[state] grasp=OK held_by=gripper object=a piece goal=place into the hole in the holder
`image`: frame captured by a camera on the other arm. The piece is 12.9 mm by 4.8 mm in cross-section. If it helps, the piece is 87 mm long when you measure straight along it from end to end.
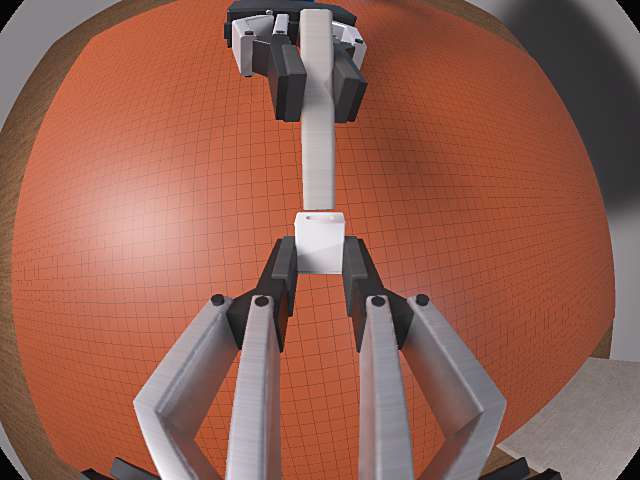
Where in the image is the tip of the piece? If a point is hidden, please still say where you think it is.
[319, 209]
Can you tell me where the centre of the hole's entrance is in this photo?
[320, 217]
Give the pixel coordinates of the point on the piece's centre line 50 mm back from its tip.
[317, 86]
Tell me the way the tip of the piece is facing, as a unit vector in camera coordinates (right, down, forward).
[0.01, 0.93, 0.37]
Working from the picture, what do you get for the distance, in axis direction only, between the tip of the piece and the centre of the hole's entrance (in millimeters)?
8.1 mm
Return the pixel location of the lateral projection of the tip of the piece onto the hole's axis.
[320, 201]
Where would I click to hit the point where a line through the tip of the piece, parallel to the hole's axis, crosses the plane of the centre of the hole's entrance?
[319, 227]
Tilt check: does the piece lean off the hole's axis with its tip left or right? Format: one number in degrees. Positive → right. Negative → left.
1
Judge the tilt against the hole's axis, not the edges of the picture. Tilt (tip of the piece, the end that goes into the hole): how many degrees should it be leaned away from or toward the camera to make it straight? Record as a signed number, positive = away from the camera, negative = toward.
4°
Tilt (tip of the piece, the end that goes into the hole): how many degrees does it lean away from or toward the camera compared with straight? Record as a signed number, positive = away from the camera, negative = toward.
-4°
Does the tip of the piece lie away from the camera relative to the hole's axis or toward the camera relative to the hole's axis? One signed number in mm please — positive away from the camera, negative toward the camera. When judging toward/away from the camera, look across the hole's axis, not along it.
-12.3
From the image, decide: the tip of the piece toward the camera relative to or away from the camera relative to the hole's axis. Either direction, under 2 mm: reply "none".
Toward
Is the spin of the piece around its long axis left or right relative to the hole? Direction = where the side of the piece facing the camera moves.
Right
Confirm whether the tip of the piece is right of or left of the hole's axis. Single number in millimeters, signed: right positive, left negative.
-0.3
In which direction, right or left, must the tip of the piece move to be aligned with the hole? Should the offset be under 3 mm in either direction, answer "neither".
neither
